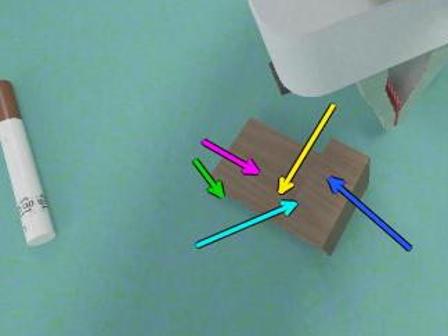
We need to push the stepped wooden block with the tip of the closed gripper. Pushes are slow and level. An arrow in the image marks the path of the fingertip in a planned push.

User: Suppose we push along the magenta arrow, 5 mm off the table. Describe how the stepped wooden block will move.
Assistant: It slides along with almost no turn.
